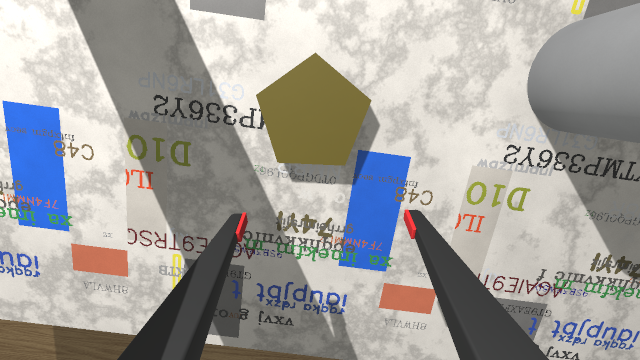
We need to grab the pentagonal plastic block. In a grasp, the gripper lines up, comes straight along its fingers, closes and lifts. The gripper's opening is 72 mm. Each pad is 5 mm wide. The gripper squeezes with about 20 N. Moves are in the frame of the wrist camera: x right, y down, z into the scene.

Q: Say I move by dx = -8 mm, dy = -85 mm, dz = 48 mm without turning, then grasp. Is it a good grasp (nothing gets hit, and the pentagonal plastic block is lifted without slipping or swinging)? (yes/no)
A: no

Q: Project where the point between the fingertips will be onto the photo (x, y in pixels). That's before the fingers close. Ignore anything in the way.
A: (311, 68)
